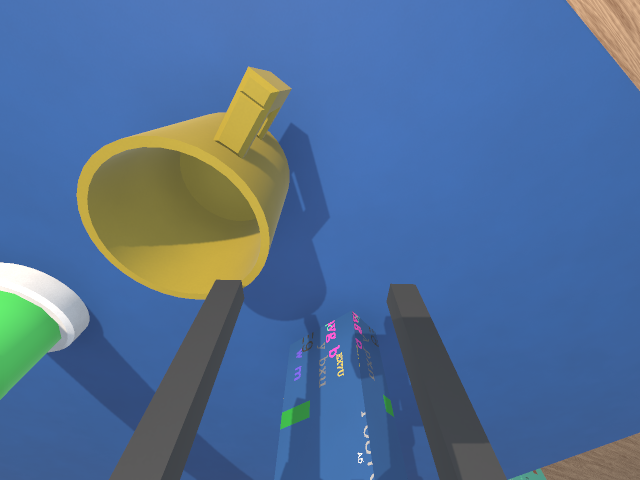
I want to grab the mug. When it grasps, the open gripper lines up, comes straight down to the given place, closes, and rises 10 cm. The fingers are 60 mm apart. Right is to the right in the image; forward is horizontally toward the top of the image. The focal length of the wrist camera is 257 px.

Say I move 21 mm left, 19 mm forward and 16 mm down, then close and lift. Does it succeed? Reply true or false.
true

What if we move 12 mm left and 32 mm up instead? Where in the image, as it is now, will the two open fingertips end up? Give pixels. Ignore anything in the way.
[179, 358] and [373, 362]

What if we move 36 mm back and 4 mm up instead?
[253, 350] and [379, 353]

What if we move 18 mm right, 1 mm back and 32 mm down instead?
[294, 246] and [408, 249]

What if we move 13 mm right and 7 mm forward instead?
[272, 274] and [422, 278]
